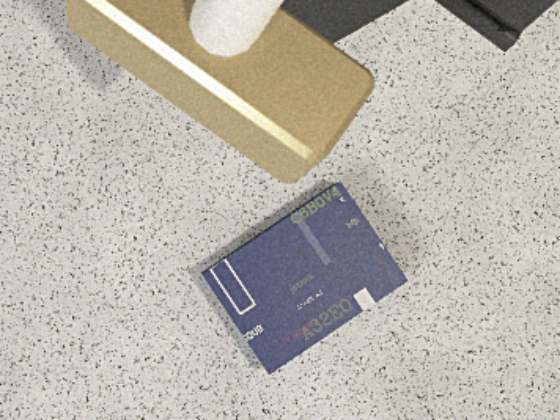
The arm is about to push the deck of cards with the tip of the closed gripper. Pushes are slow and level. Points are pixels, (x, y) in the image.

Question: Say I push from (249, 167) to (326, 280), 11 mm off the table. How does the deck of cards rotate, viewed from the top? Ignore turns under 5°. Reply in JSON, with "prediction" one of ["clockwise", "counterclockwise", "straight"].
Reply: {"prediction": "clockwise"}
